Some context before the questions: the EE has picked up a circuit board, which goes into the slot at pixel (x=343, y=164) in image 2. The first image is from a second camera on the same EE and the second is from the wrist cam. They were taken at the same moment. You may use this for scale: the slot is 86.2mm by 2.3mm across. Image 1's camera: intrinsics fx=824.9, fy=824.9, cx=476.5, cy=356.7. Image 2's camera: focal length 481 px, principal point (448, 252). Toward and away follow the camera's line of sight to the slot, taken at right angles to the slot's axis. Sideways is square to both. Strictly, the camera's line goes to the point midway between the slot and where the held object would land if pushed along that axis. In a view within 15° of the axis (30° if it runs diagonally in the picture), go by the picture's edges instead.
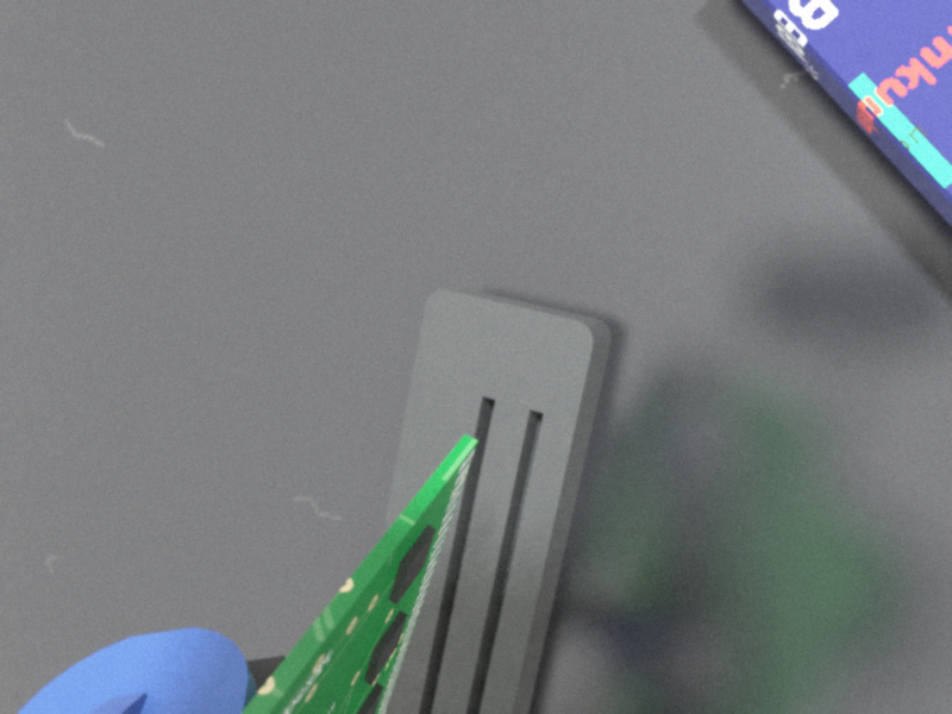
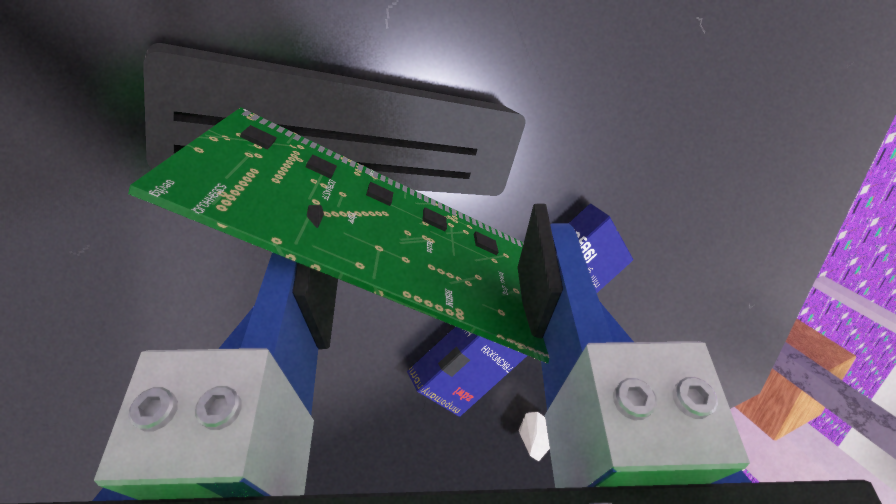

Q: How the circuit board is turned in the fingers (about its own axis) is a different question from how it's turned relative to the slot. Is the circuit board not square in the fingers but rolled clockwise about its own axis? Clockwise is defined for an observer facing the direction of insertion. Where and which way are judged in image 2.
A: Yes
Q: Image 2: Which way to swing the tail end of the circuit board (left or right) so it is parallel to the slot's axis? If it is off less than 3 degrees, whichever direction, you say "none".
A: Right
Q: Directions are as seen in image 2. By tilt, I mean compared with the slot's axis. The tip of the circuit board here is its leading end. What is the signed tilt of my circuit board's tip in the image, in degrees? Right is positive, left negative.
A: 22°
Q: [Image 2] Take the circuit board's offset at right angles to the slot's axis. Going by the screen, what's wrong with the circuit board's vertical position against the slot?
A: It's high
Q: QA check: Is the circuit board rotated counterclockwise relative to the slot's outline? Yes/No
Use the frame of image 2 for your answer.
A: No
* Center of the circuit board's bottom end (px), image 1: (394, 666)
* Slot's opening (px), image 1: (483, 661)
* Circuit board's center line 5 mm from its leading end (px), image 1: (376, 694)
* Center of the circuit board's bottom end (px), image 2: (406, 189)
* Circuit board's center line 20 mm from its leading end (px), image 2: (403, 224)
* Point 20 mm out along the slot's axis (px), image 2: (363, 192)
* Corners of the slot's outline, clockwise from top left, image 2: (179, 145), (467, 172), (465, 178), (179, 154)
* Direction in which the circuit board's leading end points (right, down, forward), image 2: [-0.04, -0.50, 0.87]
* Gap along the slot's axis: 26 mm
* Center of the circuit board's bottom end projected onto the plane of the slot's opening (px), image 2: (375, 153)
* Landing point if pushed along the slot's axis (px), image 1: (471, 602)
